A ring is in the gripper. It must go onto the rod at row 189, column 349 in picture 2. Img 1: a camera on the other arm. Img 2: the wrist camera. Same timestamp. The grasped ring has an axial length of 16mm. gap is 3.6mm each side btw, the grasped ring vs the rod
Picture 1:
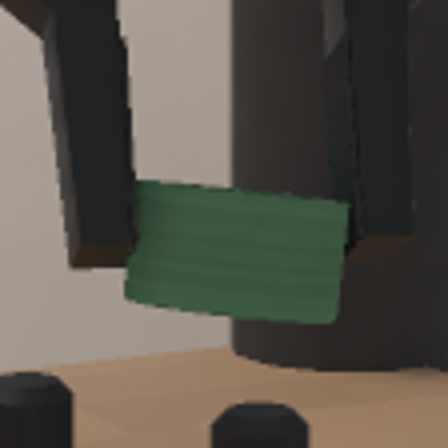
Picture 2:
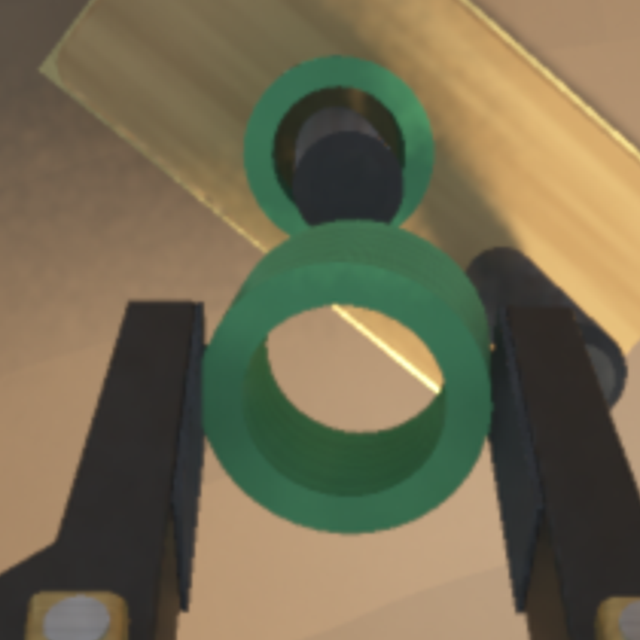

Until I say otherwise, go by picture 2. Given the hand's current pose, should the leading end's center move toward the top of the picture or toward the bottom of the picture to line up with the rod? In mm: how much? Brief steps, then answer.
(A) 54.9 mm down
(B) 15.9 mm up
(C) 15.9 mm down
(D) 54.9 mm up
Leading end at [358, 347], rod at [349, 189]
Gap along the axis ≈ 9.8 mm
Pushed straight on, it lands at [354, 327]
Its miss has a component of 138.4 px toward the bottom of the picture
Scale that way ≈ 8.69 px/mm
Offset = 138.4 / 8.69 = 15.9 mm
Answer: B
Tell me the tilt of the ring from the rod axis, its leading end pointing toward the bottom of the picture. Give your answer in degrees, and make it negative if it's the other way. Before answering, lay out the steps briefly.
Leading end at [358, 347]
10 mm back along its center line: [349, 381]
If it were straight, that would be at [362, 371]
The difference has a component of 11.0 px toward the bottom of the picture
At about 9.62 px/mm, that's 11.0 / 9.62 = 1.1 mm
Its rear end leans asin(1.1 / 10) = 6° that way, so its leading end points toward the top of the picture
Answer: -6
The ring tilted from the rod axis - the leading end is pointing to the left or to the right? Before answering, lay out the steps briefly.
Leading end at [358, 347]
10 mm back along its center line: [349, 381]
If it were straight, that would be at [362, 371]
The difference has a component of 12.9 px to the left
At about 9.95 px/mm, that's 12.9 / 9.95 = 1.3 mm
Its rear end leans asin(1.3 / 10) = 7° that way, so its leading end points to the right
Answer: right
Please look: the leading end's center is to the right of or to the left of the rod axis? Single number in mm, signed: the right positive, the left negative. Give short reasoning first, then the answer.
Leading end at [358, 347], rod at [349, 189]
Gap along the axis ≈ 9.8 mm
Pushed straight on, it lands at [354, 327]
Its miss has a component of 6.1 px to the right
Scale that way ≈ 8.76 px/mm
Offset = 6.1 / 8.76 = 0.7 mm
Answer: +0.7
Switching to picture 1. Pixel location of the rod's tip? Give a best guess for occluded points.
[260, 410]
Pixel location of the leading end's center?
[229, 310]
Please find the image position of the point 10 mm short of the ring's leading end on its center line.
[238, 235]
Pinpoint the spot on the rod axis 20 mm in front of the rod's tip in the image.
[261, 256]
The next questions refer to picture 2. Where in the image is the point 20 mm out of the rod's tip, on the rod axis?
[355, 212]
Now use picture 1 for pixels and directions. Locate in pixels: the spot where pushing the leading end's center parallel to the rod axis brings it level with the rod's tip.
[229, 382]
